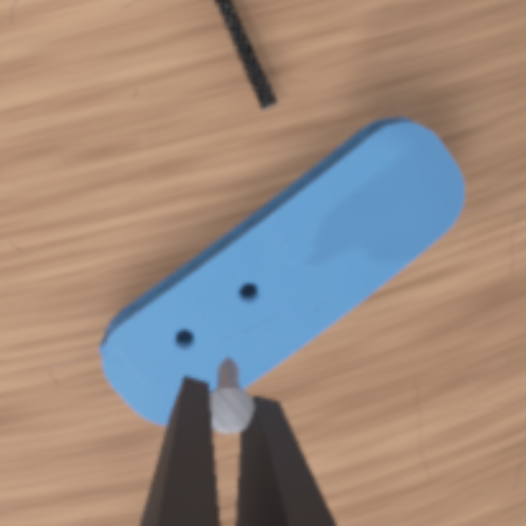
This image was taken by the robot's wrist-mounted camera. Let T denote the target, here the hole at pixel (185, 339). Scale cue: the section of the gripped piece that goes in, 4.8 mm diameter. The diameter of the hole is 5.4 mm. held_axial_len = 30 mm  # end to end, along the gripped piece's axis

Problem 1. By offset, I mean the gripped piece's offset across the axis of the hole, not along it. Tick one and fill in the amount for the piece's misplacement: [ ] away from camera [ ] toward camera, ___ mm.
Toward camera, 10 mm
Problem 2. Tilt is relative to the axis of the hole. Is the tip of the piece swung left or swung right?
It's swung right.
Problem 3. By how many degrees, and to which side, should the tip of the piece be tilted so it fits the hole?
6° to the left
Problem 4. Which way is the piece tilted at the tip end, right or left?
Right
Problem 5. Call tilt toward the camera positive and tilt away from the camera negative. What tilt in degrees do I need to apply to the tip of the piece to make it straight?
+4°
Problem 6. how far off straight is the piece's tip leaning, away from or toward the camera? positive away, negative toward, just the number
+4°
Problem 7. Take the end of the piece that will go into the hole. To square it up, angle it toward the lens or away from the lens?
Toward the lens
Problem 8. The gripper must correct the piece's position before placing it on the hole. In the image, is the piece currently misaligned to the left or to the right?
To the right
